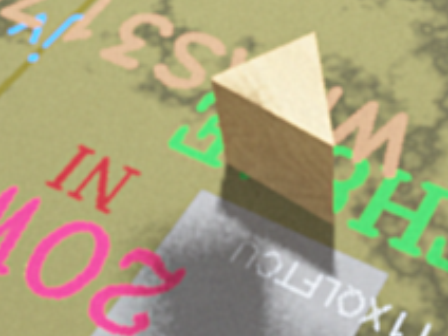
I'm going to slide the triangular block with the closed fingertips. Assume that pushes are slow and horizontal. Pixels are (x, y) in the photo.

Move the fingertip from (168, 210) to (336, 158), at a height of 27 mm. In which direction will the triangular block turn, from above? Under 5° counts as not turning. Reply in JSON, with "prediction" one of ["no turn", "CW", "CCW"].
{"prediction": "CCW"}

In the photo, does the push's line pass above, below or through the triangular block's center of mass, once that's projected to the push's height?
Below it

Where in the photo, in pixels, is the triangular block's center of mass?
(289, 128)

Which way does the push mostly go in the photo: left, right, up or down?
right
